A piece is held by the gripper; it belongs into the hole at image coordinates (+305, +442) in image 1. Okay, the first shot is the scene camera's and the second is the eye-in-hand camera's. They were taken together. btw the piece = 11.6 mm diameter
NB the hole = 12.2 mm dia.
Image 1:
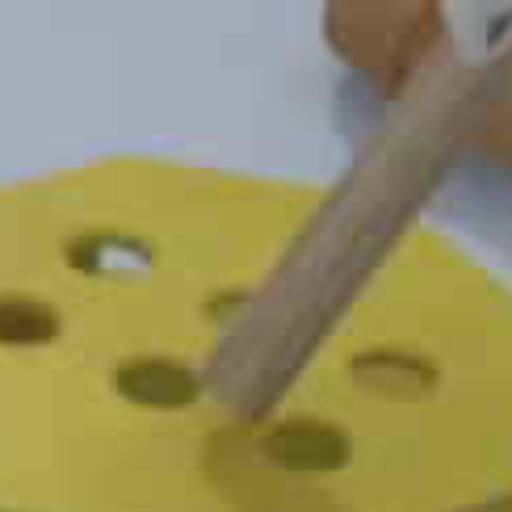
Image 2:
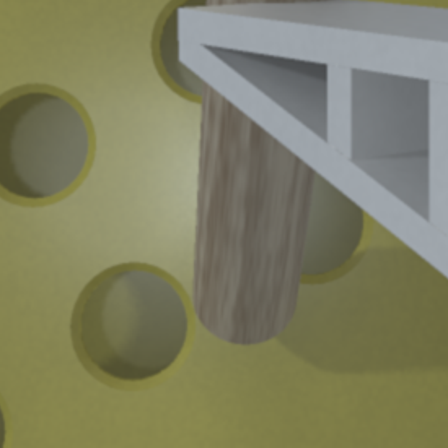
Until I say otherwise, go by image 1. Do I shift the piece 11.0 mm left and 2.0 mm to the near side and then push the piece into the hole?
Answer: Not yet. That move goes the wrong way. Tilt the piece's back end 27 degrees left and 16 degrees to the near side, pivoting on its tip. Shift the piece 11.0 mm right and 2.0 mm to the near side. Then guide it straight in.
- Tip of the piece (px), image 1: [229, 396]
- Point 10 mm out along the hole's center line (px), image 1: [315, 380]
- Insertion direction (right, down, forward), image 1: [-0.04, 0.76, 0.65]
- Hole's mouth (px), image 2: [312, 221]
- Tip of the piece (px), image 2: [244, 296]
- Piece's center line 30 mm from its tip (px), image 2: [258, 149]
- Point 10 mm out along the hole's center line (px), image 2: [315, 223]
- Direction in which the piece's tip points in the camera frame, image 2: [-0.06, 0.67, 0.74]
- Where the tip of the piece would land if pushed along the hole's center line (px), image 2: [244, 293]
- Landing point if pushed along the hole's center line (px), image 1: [225, 423]
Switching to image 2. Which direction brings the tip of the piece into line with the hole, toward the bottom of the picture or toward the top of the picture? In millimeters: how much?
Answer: Up, 8.1 mm
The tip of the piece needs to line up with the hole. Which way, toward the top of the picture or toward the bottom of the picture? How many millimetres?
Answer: Up, 8.1 mm
